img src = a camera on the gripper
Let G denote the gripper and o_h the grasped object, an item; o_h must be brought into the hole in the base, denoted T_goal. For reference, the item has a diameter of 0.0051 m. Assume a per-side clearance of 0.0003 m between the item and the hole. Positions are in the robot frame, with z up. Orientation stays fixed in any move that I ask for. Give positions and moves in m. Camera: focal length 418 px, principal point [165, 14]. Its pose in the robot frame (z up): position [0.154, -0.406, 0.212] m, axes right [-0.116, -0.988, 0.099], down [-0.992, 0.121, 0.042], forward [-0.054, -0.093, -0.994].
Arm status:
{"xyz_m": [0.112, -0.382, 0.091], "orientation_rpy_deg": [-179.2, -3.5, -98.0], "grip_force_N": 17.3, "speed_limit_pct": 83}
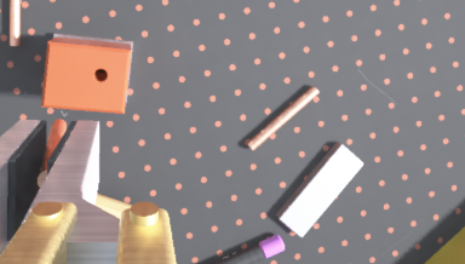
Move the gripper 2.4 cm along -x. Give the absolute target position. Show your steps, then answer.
Now at [0.112, -0.382, 0.091]
Move by [-0.024, 0.000, 0.000]
x: 0.112 - 0.024 = 0.088
y: -0.382 + 0.000 = -0.382
z: 0.091 + 0.000 = 0.091
Answer: [0.088, -0.382, 0.091]

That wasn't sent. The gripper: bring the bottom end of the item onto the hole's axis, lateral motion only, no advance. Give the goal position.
[0.121, -0.396, 0.091]

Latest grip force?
17.3 N
